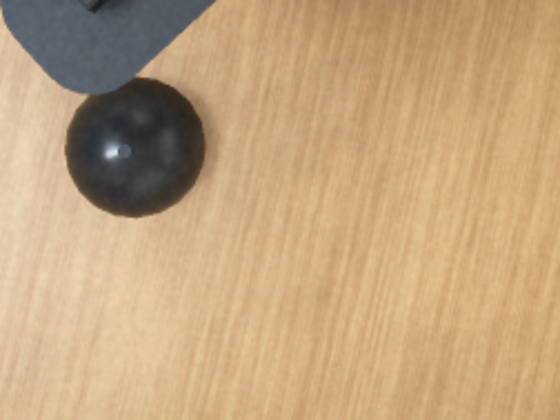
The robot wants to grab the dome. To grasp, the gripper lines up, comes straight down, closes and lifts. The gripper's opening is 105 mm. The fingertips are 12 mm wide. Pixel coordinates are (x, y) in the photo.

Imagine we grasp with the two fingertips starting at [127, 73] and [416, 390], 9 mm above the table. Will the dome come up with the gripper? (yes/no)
no
